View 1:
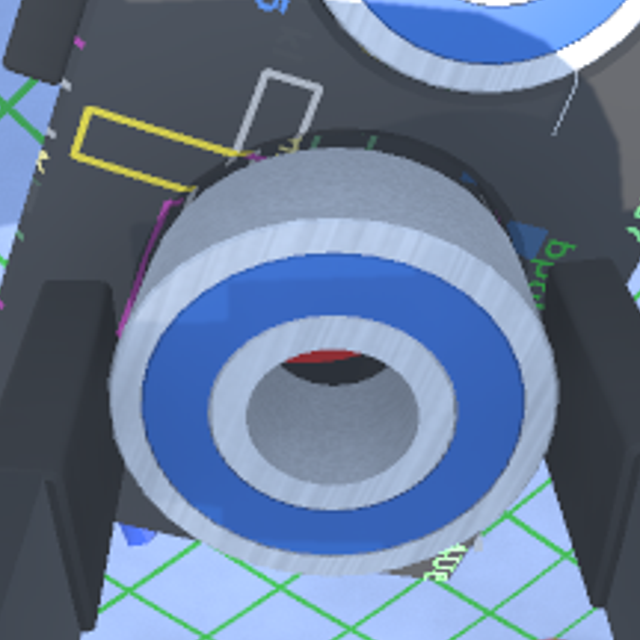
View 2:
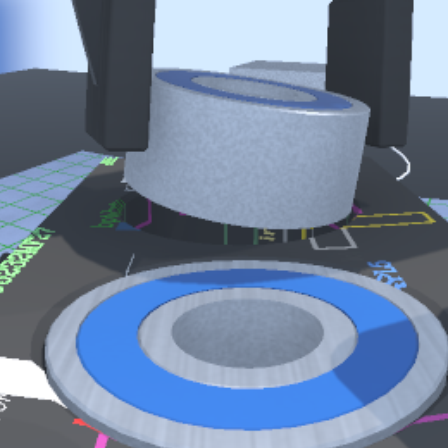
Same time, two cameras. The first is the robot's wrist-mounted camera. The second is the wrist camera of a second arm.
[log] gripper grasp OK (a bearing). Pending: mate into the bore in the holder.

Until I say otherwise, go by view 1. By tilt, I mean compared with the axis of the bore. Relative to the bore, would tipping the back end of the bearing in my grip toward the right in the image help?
Yes
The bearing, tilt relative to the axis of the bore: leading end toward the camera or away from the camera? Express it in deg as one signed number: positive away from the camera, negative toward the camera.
6
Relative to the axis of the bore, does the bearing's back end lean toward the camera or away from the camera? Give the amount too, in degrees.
6 degrees toward
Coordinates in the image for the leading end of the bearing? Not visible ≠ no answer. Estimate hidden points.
(335, 325)
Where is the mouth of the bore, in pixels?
(333, 308)
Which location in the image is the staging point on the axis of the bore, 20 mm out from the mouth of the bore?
(360, 439)
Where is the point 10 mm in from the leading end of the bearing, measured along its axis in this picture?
(333, 381)
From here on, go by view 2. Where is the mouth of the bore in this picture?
(237, 204)
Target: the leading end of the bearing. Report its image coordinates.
(238, 186)
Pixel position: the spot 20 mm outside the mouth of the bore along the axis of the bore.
(237, 81)
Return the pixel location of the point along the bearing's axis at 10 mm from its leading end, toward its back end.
(248, 126)
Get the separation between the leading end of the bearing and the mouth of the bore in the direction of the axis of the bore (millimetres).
3.0
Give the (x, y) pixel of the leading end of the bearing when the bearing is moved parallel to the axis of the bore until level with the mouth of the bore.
(238, 203)
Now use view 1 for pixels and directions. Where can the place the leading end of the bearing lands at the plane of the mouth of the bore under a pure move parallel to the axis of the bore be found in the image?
(331, 309)
